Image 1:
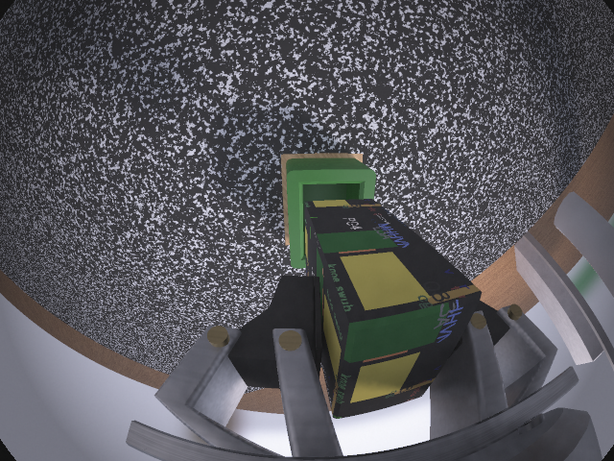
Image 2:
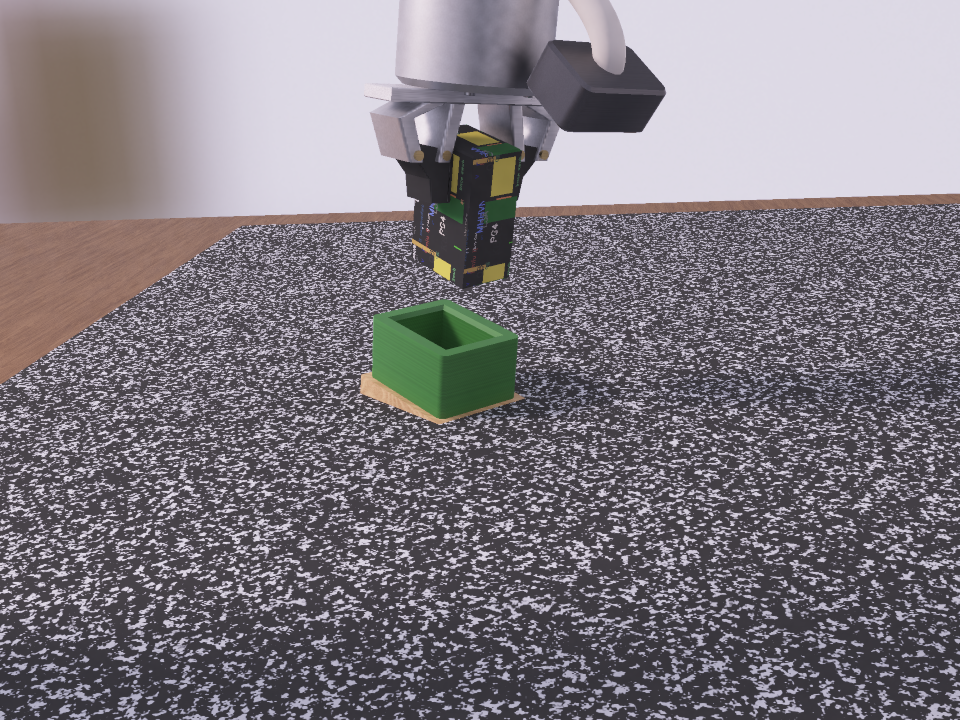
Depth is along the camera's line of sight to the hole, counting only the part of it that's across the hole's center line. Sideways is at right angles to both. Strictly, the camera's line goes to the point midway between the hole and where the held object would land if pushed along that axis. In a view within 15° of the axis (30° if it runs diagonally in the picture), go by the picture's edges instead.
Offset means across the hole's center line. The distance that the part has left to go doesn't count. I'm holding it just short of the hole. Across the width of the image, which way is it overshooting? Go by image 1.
To the left.
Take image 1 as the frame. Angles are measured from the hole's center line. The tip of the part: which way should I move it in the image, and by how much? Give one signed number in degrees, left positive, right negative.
-3°
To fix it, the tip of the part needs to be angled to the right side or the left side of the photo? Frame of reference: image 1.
It needs to be angled to the right side.
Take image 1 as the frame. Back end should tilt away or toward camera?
away
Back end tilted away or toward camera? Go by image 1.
toward
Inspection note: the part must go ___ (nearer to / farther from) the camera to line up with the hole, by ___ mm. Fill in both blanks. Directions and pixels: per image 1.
Farther from, 5.7 mm
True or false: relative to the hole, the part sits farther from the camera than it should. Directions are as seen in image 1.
False
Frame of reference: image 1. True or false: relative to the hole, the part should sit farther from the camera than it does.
True
